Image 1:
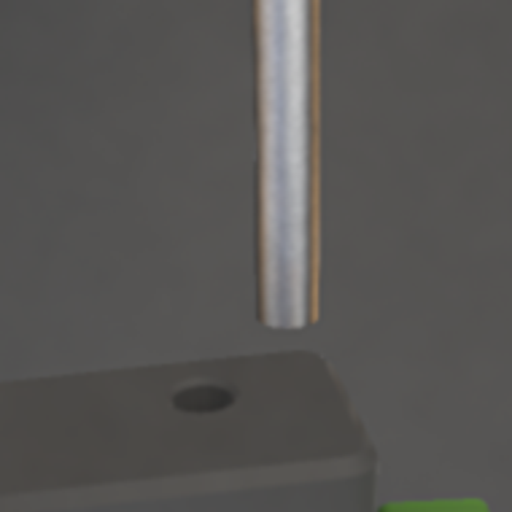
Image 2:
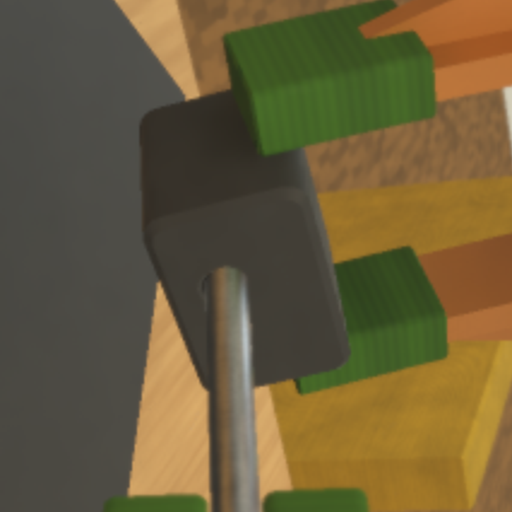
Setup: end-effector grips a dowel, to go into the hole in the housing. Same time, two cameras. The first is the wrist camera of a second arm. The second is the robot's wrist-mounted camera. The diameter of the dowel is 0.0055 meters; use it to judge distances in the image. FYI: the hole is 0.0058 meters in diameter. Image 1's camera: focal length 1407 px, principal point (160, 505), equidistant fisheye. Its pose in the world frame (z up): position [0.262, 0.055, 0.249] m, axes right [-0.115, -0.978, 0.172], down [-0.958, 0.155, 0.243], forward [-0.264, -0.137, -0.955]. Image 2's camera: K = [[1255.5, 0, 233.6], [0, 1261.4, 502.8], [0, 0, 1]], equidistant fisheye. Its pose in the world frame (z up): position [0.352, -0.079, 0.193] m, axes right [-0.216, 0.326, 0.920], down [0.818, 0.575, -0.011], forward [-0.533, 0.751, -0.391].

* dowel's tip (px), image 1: (286, 315)
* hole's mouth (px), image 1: (202, 394)
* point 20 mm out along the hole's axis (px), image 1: (191, 188)
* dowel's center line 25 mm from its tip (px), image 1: (285, 36)
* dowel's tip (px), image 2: (226, 283)
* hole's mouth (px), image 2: (222, 288)
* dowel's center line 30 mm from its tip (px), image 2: (233, 457)
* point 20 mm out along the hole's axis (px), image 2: (232, 392)
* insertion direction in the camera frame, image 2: [-0.07, -0.78, 0.63]
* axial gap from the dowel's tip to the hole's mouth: 8 mm
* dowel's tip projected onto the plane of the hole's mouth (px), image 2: (222, 243)
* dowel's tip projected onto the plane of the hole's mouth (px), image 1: (288, 396)
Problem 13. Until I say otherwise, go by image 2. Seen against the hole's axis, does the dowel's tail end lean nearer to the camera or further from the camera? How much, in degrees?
nearer, 1 degree
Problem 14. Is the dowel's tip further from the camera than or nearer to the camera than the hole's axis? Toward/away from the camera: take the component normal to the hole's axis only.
nearer
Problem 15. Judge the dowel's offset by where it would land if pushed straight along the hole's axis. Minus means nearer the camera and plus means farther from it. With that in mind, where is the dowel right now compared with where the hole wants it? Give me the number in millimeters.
-8 mm
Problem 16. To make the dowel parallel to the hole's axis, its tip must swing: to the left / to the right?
left
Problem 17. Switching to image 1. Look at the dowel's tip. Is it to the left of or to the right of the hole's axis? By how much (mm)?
right, 8 mm
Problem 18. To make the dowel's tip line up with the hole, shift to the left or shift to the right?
left
